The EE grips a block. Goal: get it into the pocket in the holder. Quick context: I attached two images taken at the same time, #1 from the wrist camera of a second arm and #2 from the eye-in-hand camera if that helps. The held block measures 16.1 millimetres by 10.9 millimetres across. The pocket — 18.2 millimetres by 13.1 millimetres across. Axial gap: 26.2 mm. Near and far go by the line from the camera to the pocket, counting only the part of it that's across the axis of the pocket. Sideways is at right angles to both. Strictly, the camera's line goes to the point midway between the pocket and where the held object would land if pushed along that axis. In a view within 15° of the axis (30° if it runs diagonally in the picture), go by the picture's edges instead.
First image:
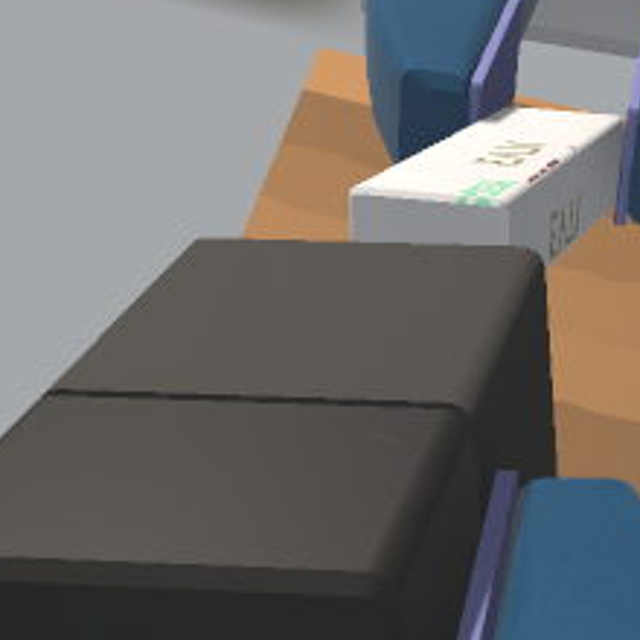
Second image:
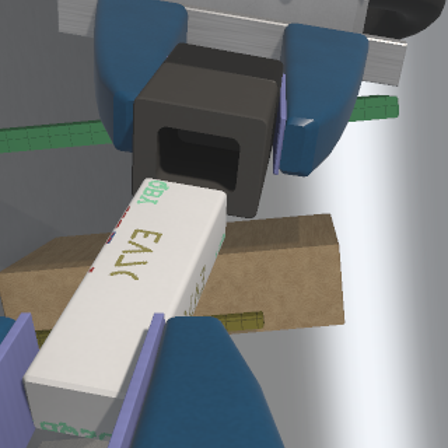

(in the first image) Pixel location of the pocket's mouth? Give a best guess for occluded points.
(381, 377)
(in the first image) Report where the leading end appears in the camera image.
(426, 250)
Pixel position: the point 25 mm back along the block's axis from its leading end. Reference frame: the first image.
(498, 199)
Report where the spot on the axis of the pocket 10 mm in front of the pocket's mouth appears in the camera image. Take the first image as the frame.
(409, 329)
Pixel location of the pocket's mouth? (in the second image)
(197, 161)
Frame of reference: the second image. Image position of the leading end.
(186, 207)
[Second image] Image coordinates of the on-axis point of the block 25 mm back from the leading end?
(146, 285)
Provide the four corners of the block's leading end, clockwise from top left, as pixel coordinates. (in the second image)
(147, 179), (224, 192), (223, 235), (149, 222)
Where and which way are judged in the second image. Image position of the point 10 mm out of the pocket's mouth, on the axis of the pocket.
(189, 178)
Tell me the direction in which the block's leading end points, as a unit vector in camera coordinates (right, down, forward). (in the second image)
[0.14, -0.67, 0.72]
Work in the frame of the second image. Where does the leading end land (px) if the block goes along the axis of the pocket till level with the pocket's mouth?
(206, 158)
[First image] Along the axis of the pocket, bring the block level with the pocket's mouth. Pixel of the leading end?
(355, 365)
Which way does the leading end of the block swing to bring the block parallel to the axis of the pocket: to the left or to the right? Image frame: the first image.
Right
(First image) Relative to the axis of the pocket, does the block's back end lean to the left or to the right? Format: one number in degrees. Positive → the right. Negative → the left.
+8
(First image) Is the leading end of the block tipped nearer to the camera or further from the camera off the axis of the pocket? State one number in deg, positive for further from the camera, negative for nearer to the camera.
-4
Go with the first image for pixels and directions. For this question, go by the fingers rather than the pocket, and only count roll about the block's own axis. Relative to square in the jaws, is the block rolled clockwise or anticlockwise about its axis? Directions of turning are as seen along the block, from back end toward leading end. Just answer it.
Clockwise
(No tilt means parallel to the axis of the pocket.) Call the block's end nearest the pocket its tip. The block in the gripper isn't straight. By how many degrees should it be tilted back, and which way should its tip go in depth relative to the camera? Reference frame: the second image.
9°, tip away from the camera
